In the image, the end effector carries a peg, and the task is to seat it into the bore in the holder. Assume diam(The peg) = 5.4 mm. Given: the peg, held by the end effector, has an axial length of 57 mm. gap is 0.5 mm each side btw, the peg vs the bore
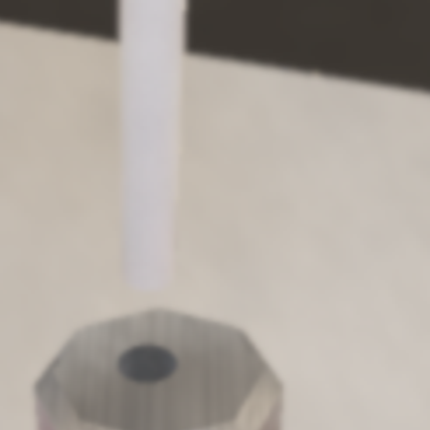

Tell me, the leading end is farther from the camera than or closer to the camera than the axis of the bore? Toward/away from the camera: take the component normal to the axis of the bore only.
Farther
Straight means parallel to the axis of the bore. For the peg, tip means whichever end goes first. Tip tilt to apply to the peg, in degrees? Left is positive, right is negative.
-2°
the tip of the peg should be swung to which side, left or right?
right
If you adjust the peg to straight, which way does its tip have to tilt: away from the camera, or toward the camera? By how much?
Toward the camera, 3 degrees
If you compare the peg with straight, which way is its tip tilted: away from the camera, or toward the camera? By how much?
Away from the camera, 3 degrees
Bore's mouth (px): (147, 363)
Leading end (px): (148, 273)
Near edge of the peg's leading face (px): (148, 290)
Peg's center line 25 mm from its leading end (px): (152, 45)
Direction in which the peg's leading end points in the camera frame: [-0.03, 0.69, 0.73]
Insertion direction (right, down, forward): [0.00, 0.73, 0.69]
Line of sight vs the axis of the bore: 51°
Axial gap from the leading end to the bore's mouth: 11 mm
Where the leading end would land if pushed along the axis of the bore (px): (149, 355)
